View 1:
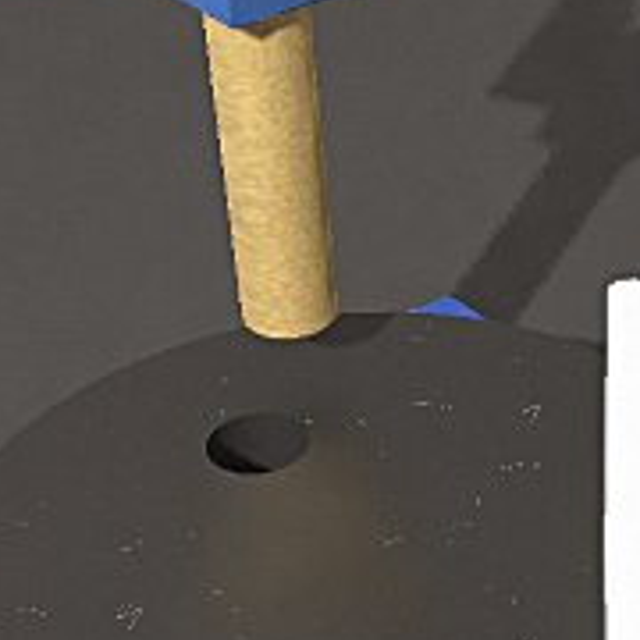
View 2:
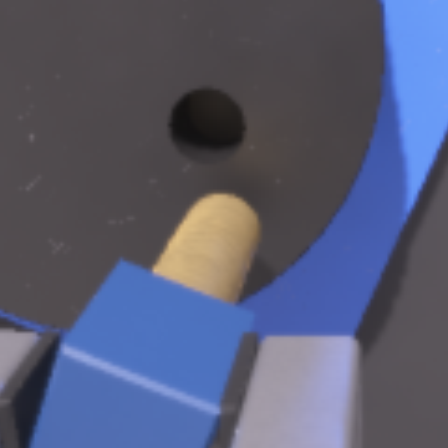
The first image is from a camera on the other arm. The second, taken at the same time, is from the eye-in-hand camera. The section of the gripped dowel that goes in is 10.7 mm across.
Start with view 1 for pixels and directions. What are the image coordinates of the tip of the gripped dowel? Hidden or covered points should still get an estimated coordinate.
(291, 317)
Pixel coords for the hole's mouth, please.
(257, 443)
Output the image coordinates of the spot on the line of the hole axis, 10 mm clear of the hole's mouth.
(247, 367)
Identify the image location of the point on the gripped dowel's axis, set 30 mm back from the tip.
(263, 74)
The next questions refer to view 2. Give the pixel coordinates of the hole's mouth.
(206, 126)
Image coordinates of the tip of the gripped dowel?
(223, 229)
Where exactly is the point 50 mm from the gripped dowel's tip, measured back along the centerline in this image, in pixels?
(145, 390)
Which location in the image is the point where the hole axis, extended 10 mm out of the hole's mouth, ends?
(194, 142)
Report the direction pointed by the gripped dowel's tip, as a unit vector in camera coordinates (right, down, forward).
[-0.02, -0.34, 0.94]
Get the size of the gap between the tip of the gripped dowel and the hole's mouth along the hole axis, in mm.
7.8 mm
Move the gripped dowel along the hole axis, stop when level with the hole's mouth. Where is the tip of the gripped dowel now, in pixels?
(231, 213)
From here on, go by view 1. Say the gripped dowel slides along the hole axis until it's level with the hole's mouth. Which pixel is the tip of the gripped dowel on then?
(297, 374)
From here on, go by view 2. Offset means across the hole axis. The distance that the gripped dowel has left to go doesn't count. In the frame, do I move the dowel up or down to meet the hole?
up
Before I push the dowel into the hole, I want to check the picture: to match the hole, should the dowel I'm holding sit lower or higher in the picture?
higher
